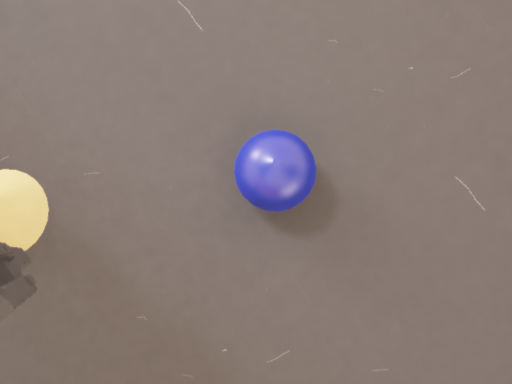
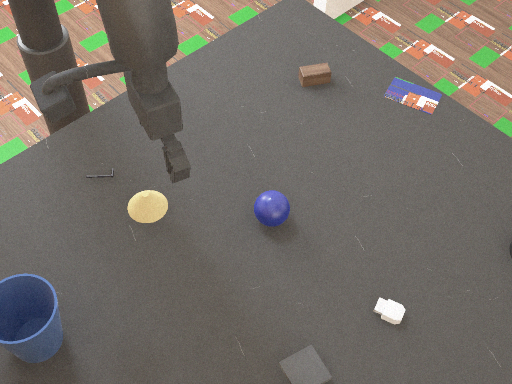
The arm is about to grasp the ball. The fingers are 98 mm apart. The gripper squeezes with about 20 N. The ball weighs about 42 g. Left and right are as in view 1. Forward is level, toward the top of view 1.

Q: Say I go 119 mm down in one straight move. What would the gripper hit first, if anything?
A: Nothing
